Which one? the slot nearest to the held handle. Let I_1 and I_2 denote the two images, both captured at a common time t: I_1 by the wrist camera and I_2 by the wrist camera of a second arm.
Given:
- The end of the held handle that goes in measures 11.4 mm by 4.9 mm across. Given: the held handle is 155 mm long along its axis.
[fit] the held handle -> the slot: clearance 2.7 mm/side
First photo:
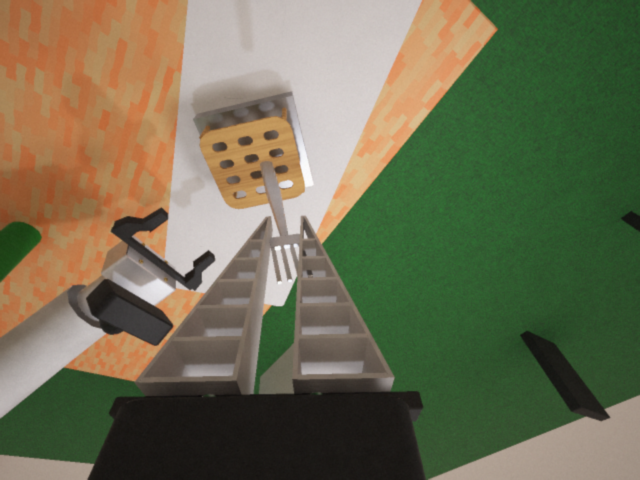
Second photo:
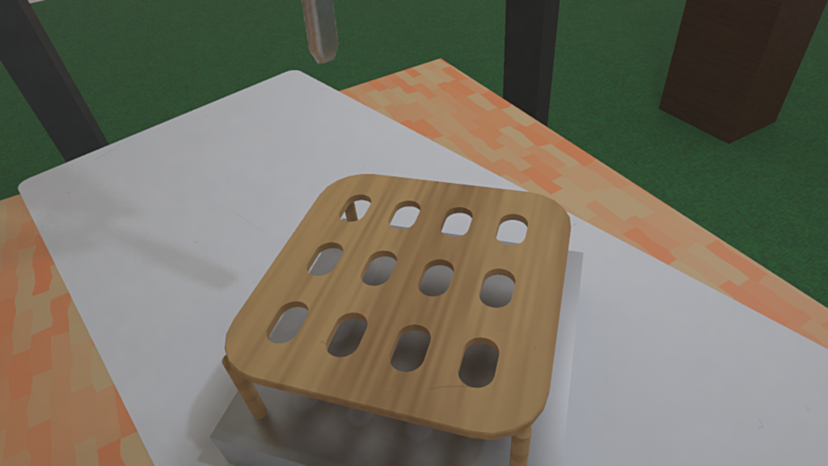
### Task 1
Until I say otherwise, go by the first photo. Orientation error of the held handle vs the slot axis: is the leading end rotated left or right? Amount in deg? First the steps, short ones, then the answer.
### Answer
Leading end at (265,162)
50 mm back along its center line: (271,187)
If it were straight, that would be at (261,190)
The difference has a component of 9.5 px right
At about 1.3 px/mm, that's 9.5 / 1.3 = 7.3 mm
Its rear end leans asin(7.3 / 50) = 8° that way, so its leading end points left
So: left, 8°

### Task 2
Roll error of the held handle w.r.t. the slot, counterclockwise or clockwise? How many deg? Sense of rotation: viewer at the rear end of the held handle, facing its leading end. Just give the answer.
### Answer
clockwise, 11°

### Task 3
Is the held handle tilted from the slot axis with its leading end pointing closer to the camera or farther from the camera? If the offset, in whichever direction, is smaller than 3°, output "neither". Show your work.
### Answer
Leading end at (265,162)
50 mm back along its center line: (271,187)
If it were straight, that would be at (261,190)
The difference has a component of 4.4 px closer to the camera
At about 1.12 px/mm, that's 4.4 / 1.12 = 3.9 mm
Its rear end leans asin(3.9 / 50) = 4° that way, so its leading end points farther from the camera
So: farther

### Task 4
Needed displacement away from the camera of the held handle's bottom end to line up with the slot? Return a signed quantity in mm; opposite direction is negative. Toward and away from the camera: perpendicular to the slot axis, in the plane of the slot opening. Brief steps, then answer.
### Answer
The first photo: leading end at (265,162), slot at (271,135)
The second photo: leading end at (325,60), slot at (355,207)
Let g be the gap along the axis, d the offset away from the first photo's camera, and s the offset to the right in the first photo
s ≈ -1.4 mm
In the first photo it looks 24.1 mm out along the axis: 0.35 g + 0.94 d + 0.01 s = 24.1
In the second photo it looks 46.0 mm out along the axis: 0.78 g - 0.5 d + 0.37 s = 46.0
Solving: g = 61.4 mm, d = 2.8 mm
So: -2.8
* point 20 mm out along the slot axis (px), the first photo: (270,142)
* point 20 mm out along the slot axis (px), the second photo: (346,165)
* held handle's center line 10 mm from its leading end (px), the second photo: (321,26)
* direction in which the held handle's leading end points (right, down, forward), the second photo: [0.05, 0.84, 0.54]
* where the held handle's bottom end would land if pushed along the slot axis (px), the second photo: (357,212)
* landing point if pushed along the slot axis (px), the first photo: (269,137)
